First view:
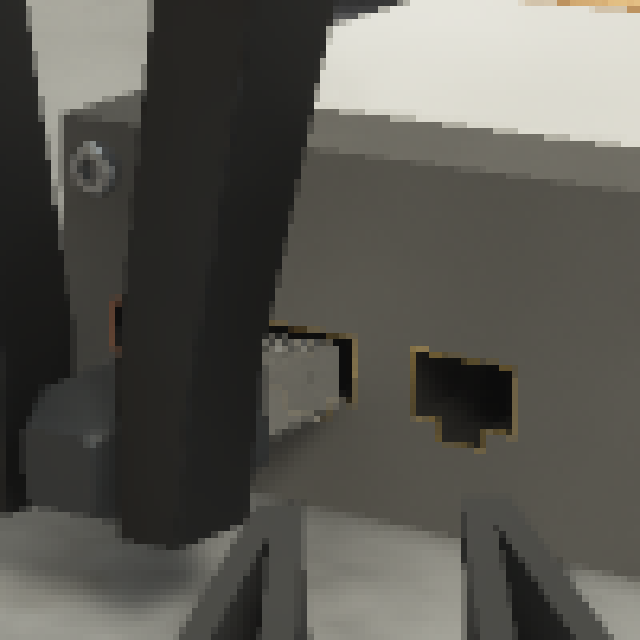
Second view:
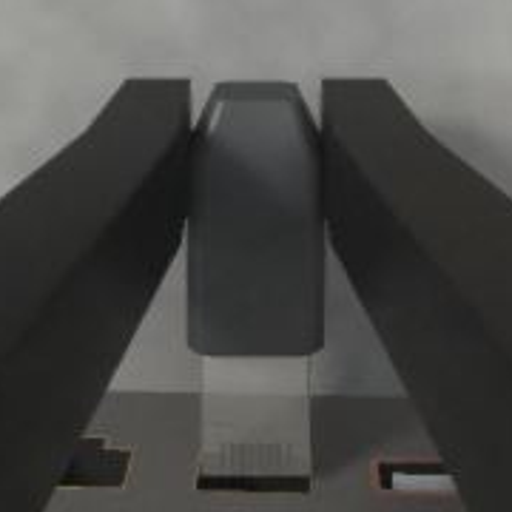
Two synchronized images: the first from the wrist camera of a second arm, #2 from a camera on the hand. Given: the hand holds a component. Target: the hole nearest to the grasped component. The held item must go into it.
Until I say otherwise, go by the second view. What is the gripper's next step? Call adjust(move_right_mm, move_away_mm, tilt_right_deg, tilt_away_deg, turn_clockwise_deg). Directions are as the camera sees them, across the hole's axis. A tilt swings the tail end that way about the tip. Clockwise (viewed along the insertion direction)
adjust(-0.1, -0.2, 0, 0, 2)
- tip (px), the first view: (296, 366)
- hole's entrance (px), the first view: (304, 361)
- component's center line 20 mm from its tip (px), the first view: (186, 415)
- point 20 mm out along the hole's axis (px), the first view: (194, 410)
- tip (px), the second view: (255, 459)
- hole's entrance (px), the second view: (254, 472)
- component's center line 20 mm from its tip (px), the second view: (255, 284)
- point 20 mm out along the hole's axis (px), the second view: (254, 296)
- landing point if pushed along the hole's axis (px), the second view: (255, 470)
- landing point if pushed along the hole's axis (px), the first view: (303, 363)
